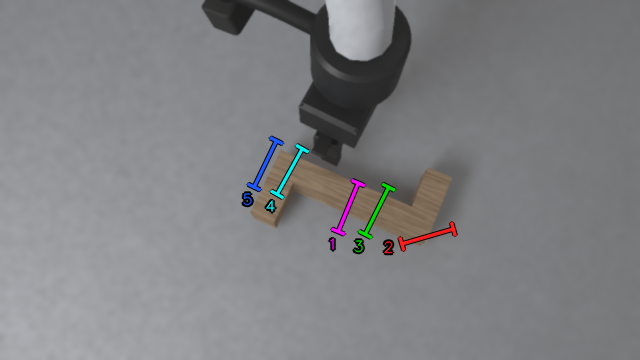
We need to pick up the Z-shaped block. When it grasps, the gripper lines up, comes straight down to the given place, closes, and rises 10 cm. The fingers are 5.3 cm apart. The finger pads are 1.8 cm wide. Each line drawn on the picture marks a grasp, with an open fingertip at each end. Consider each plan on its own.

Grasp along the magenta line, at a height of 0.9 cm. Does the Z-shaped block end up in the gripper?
Yes.

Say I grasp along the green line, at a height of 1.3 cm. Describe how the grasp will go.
It's held firmly, and lifts cleanly.

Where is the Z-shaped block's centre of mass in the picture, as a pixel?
(351, 198)
